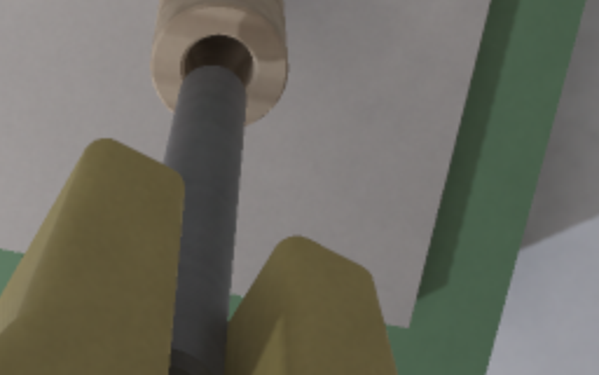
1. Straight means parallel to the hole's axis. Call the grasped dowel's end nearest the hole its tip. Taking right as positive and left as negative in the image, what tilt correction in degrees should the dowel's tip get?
-2°
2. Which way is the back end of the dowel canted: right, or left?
It's canted left.
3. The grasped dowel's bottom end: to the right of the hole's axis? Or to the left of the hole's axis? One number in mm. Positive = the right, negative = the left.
-1
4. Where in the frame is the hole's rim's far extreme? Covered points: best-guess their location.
(217, 101)
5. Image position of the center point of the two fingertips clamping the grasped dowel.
(175, 310)
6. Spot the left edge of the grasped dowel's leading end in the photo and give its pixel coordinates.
(185, 94)
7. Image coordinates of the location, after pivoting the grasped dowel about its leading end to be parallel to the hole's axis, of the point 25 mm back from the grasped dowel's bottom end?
(206, 228)
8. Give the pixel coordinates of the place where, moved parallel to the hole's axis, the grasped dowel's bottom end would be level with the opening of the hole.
(213, 76)
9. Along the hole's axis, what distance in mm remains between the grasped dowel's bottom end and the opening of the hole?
5 mm
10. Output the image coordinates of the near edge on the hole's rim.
(220, 36)
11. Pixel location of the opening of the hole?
(219, 68)
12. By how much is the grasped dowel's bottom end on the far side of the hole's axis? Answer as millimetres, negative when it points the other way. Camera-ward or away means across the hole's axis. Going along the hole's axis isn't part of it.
1
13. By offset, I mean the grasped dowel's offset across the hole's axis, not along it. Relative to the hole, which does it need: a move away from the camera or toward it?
toward
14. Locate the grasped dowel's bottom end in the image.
(213, 96)
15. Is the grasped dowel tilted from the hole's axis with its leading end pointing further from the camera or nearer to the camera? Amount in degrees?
7 degrees further
